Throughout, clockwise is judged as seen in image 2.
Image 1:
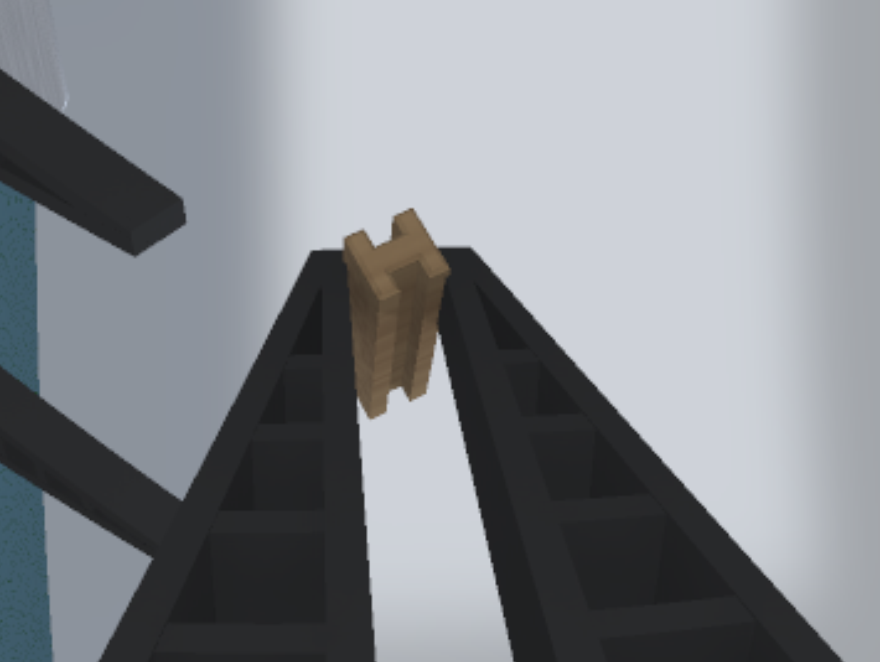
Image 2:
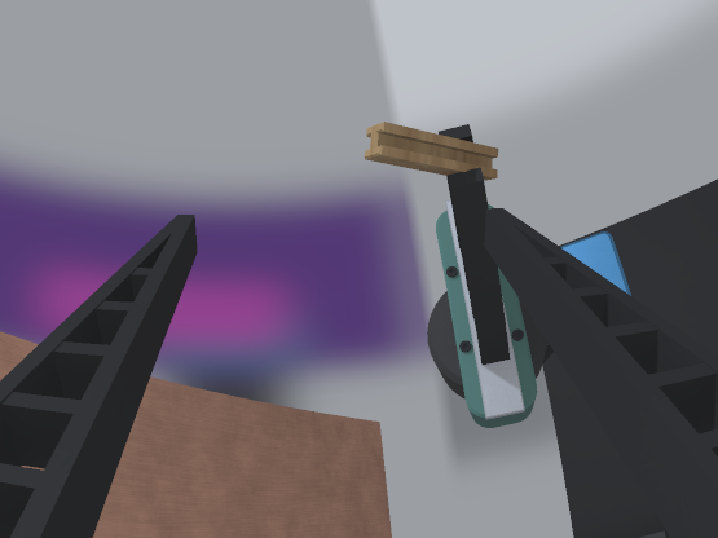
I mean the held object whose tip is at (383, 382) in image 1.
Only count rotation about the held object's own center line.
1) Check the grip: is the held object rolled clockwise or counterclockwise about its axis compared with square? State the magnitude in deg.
Clockwise, 25 degrees

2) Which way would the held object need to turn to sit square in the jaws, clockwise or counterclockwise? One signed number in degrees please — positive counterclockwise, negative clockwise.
25
